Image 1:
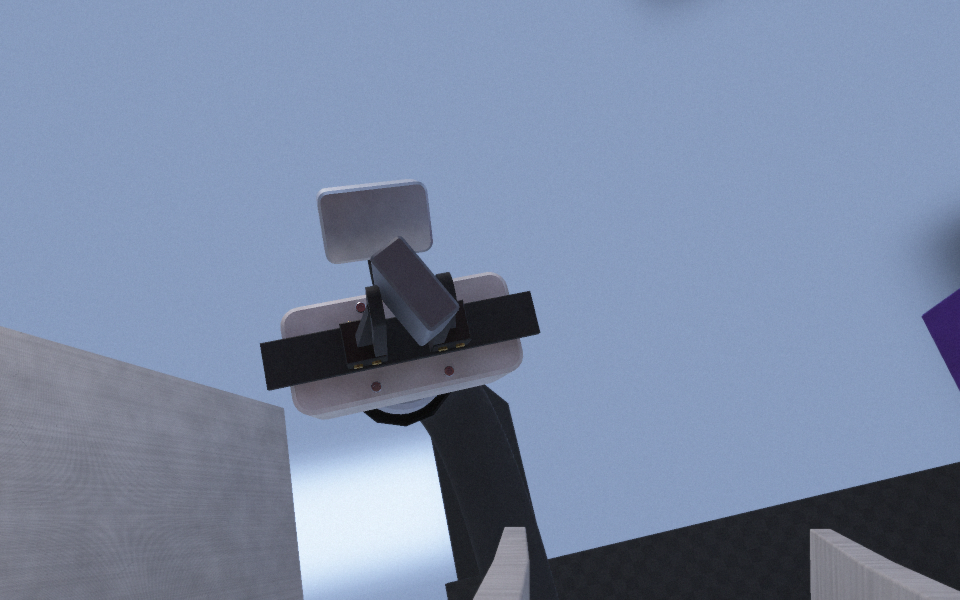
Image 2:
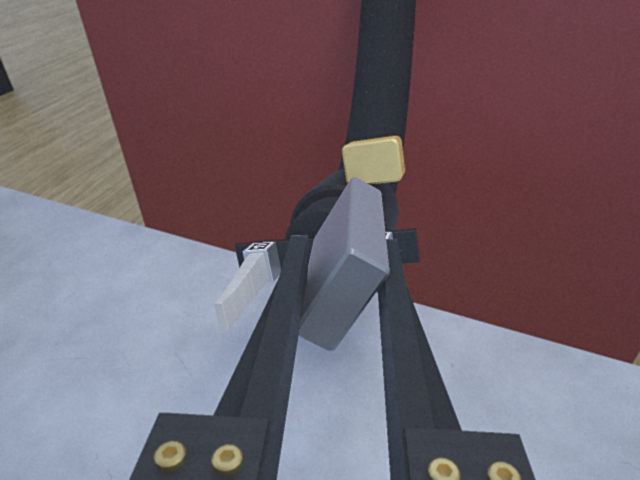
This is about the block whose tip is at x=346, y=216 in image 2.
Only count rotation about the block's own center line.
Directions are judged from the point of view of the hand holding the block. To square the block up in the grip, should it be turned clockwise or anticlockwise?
anticlockwise

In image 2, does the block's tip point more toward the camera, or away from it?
away

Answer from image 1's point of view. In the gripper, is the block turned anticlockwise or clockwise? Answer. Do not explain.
anticlockwise

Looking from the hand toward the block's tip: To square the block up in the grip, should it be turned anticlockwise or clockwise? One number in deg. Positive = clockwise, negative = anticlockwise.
-28.0

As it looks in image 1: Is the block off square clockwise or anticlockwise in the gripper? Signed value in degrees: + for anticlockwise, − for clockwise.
28.0
